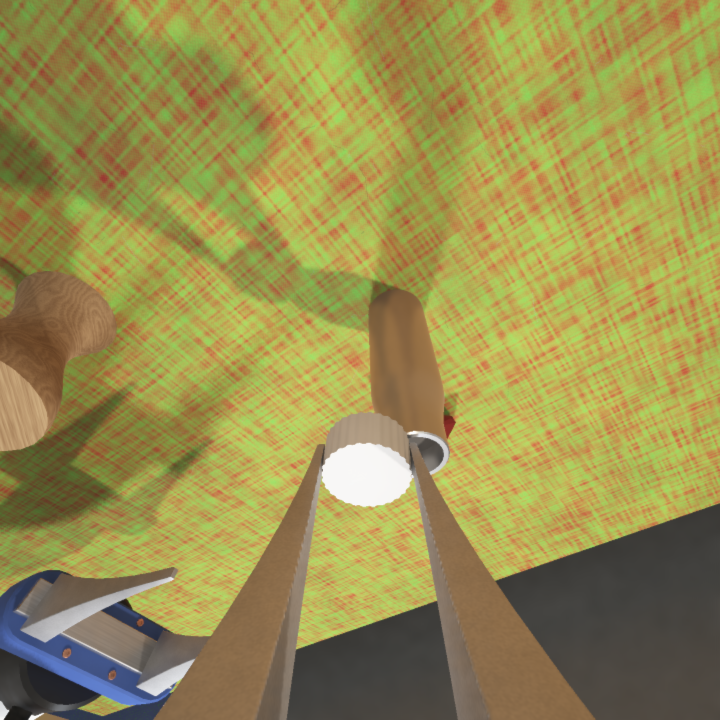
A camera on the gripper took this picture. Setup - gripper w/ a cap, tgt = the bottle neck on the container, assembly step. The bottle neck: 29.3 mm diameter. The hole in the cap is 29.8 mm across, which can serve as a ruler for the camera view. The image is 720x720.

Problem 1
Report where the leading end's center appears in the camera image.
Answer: [367, 444]
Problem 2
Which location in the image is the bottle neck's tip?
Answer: [416, 456]
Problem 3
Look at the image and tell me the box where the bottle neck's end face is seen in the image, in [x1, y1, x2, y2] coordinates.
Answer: [384, 433, 448, 477]
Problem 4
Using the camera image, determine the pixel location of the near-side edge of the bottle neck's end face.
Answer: [415, 433]
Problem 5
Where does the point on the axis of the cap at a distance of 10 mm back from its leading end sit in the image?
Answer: [366, 461]
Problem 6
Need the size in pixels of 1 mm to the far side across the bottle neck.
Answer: 1.6
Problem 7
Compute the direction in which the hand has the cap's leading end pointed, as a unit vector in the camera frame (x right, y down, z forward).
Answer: [0.04, -0.53, 0.85]
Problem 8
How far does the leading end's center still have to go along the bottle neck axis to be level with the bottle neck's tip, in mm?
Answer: 1.2 mm
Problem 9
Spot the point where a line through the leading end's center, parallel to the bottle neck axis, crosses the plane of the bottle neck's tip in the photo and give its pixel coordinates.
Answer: [367, 442]
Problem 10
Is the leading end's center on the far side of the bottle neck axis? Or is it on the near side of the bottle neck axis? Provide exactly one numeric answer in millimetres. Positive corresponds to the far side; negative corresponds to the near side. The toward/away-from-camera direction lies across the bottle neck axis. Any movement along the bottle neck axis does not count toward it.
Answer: -11.0
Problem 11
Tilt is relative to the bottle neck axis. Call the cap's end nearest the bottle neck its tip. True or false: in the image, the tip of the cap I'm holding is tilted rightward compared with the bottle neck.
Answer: True
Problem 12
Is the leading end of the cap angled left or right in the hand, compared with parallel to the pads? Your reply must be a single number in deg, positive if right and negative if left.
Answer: 2
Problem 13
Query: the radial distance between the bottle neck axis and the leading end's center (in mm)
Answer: 23.1
